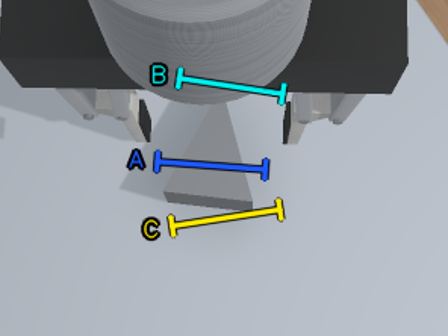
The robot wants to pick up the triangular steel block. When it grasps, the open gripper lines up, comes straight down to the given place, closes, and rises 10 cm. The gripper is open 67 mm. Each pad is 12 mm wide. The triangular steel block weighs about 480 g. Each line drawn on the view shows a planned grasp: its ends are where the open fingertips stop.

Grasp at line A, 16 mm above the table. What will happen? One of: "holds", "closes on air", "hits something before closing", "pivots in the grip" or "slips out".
holds
